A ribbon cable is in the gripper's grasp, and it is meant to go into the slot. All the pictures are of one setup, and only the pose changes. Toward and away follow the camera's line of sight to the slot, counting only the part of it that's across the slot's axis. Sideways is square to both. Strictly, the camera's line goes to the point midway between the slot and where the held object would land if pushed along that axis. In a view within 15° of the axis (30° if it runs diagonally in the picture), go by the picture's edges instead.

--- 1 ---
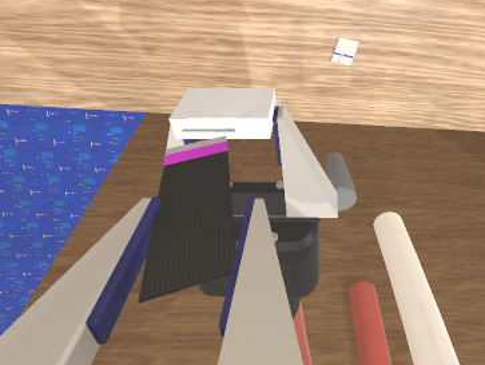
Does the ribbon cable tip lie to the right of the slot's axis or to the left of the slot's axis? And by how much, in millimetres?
left, 2 mm
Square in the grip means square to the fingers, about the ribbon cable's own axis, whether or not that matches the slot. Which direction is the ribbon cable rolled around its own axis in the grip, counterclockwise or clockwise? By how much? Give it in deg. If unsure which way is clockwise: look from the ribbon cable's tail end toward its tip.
counterclockwise, 3°
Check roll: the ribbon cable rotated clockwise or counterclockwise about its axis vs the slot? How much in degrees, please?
counterclockwise, 2°
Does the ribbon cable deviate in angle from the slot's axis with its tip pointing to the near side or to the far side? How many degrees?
far side, 15°
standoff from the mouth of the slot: 12 mm

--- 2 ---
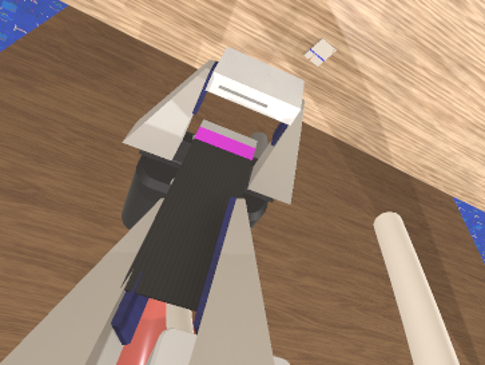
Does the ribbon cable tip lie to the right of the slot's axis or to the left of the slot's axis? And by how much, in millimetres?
0 mm
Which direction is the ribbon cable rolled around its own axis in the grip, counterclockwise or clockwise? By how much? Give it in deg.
clockwise, 28°
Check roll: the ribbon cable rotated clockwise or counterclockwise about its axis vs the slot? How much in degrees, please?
0°
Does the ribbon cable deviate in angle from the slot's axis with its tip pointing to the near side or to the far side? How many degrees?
0°
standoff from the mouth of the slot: 22 mm

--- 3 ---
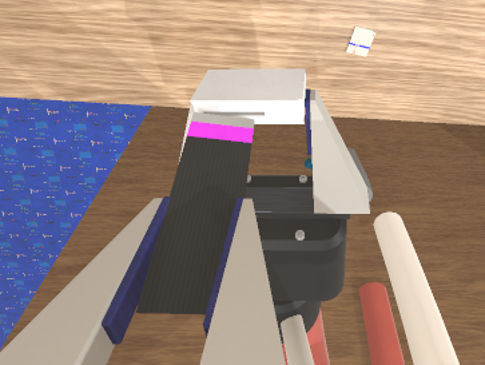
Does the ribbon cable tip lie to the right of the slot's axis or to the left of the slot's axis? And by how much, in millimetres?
left, 3 mm
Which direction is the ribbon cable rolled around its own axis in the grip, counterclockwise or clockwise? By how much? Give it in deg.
clockwise, 16°
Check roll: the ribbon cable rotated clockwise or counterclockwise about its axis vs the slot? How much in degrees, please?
clockwise, 15°
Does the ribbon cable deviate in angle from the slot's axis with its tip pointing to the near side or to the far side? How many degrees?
near side, 15°
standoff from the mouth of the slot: 2 mm

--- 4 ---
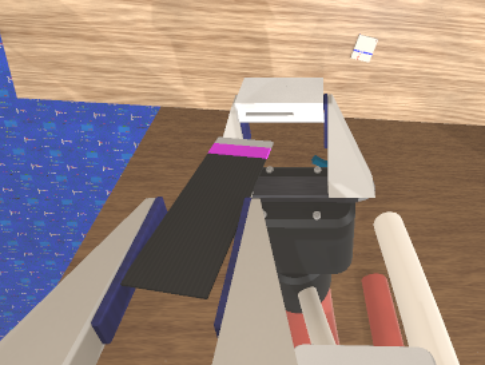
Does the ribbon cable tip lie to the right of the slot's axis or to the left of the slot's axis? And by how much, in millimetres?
left, 7 mm
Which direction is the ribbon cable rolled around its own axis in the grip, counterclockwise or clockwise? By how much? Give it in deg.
0°
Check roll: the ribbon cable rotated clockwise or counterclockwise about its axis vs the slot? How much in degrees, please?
0°
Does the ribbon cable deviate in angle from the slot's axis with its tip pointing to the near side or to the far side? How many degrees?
far side, 4°
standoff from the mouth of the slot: 28 mm

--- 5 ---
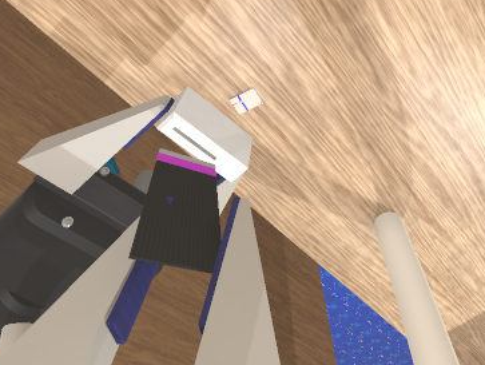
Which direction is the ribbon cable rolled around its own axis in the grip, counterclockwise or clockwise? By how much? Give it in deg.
clockwise, 27°
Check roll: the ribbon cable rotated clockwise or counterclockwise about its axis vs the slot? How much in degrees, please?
counterclockwise, 19°
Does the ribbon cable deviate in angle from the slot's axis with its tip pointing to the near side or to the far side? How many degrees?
far side, 17°
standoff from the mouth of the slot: 12 mm

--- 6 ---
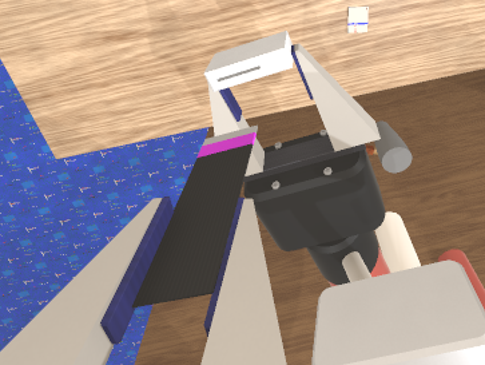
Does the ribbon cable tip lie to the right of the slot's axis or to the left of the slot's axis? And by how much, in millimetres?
right, 6 mm
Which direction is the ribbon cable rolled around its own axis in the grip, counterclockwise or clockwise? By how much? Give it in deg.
counterclockwise, 18°
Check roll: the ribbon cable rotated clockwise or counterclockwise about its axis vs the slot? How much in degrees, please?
counterclockwise, 1°
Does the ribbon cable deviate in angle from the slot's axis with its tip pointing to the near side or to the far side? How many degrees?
near side, 4°
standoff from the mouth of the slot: 40 mm

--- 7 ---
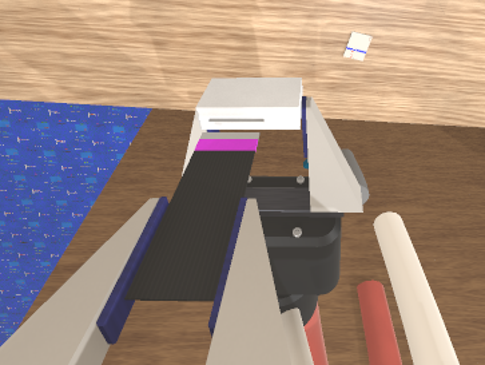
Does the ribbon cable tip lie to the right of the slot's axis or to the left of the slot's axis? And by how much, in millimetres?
0 mm
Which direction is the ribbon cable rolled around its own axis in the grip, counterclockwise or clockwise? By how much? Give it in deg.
0°
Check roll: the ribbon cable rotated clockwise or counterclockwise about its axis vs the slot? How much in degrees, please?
0°
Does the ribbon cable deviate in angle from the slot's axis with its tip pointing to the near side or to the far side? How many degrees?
0°
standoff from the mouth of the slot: 8 mm

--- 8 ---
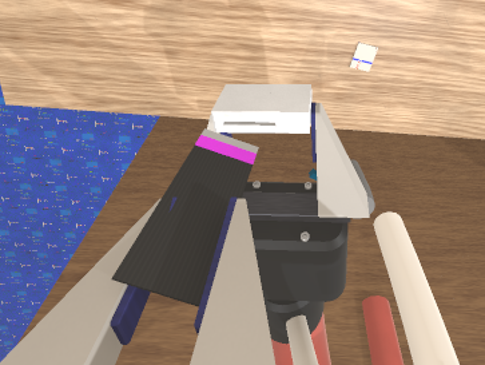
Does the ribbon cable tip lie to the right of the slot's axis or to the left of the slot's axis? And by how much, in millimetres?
left, 5 mm
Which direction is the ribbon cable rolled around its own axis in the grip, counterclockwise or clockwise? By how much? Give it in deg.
clockwise, 21°
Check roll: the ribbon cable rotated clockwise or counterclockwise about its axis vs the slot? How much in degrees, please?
clockwise, 21°
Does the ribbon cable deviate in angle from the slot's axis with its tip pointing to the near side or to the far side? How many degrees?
far side, 2°
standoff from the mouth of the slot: 14 mm
